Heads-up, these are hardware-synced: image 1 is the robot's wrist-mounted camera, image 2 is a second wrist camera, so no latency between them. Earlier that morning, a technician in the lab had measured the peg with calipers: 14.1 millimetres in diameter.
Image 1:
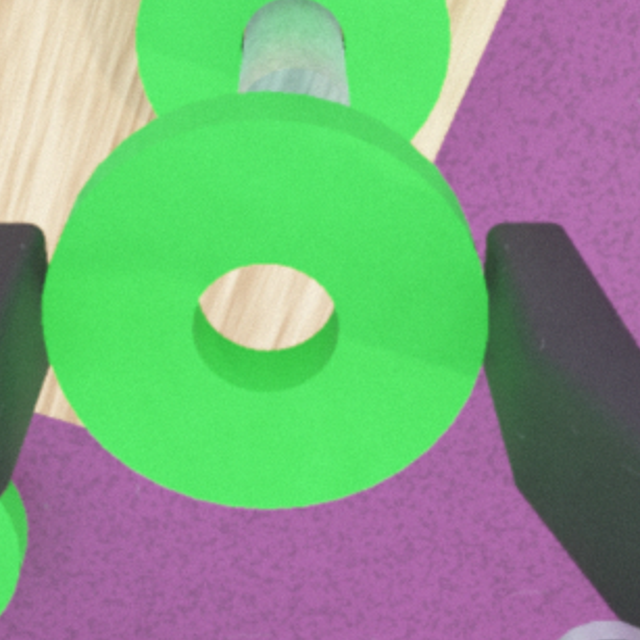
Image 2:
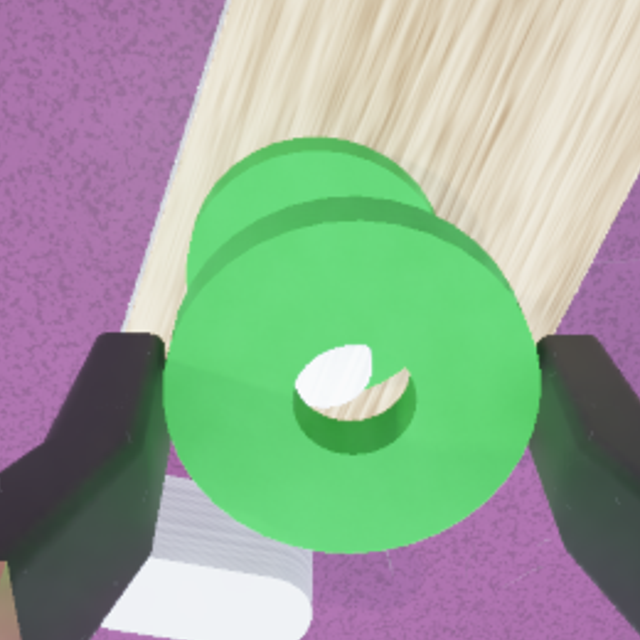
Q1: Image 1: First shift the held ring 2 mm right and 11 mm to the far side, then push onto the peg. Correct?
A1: No. That move goes the wrong way. Move the held ring 2 mm right and 11 mm to the near side. Then slide it straight on.
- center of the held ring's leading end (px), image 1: (267, 289)
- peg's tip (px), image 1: (293, 124)
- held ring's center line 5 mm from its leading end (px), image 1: (266, 312)
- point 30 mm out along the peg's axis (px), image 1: (293, 232)
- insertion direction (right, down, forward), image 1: [0.00, -0.45, 0.90]
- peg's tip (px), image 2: (324, 365)
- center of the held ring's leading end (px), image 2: (351, 369)
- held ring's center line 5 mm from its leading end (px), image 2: (353, 387)
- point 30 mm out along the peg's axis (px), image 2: (330, 474)
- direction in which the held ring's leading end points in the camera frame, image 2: [-0.10, -0.53, 0.84]
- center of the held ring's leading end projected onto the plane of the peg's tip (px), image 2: (344, 298)
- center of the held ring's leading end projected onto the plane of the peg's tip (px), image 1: (270, 206)
